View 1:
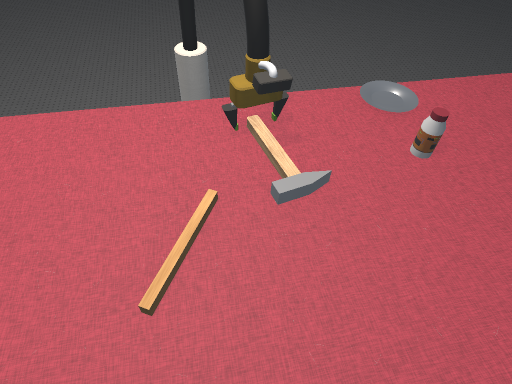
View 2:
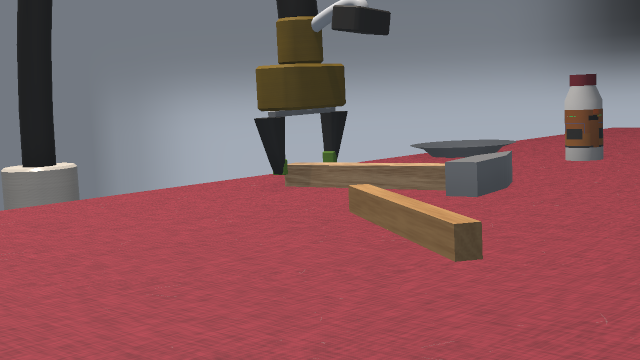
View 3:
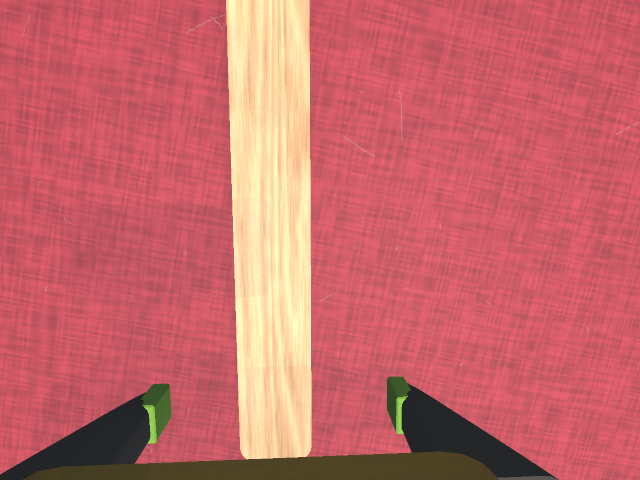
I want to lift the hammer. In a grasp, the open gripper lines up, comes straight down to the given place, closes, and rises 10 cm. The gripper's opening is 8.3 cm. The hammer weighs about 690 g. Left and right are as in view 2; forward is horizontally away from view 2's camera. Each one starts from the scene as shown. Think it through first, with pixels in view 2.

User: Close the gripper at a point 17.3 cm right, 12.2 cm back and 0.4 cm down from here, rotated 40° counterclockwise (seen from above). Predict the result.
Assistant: Open fingertips: (485, 173) and (514, 182)
Their height above the table: 1.2 cm
Way in: a finger hits the hammer at (482, 154).
Answer: A finger hits the hammer on the way in.

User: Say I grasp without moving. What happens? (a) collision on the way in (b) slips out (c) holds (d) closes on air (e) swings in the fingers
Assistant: Open fingertips: (282, 174) and (328, 165)
Their height above the table: 1.6 cm
Way in: clear.
The fingers overlap it by 0.6 cm from their tips.
Width at the pads: 2.6 cm
Once gripped, the pads press on it head-on.
Weight: about 690 g
Center of mass: (470, 173), 18.3 cm horizontally from the middle of where it's gripped
That's more twist than the pads can resist.
Answer: e
